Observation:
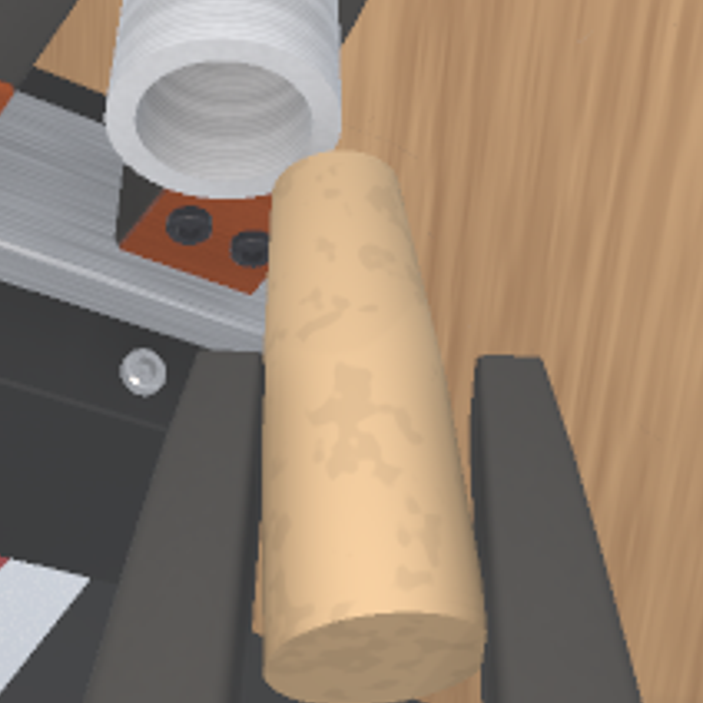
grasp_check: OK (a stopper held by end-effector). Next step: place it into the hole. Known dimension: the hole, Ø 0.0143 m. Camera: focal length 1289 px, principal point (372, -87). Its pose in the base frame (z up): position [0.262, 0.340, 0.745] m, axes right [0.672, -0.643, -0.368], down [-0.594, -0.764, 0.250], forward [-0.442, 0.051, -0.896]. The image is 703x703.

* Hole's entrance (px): (224, 123)
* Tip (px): (335, 192)
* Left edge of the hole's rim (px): (135, 122)
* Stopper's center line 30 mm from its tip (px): (370, 565)
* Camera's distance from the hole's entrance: 10.6 cm
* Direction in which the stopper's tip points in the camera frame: [-0.10, -0.64, 0.76]
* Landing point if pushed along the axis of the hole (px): (335, 167)
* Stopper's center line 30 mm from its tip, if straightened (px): (344, 562)
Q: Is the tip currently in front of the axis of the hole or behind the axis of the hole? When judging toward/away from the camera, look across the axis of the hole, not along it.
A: Behind
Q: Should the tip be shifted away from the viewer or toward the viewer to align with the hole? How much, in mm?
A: Toward, 5.3 mm
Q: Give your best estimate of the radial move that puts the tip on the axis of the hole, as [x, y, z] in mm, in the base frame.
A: [-1.7, 8.8, 5.7]
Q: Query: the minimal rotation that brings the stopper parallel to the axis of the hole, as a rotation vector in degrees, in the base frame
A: [-3, -1, -1]
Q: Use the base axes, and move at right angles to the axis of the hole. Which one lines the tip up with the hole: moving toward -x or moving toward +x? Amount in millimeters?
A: -x, 1.7 mm
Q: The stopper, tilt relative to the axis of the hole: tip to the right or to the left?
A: Left
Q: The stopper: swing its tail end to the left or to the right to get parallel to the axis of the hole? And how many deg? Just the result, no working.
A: Left, 3 degrees
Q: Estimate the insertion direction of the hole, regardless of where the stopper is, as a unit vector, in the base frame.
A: [0.00, 0.54, -0.84]
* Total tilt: 3 degrees
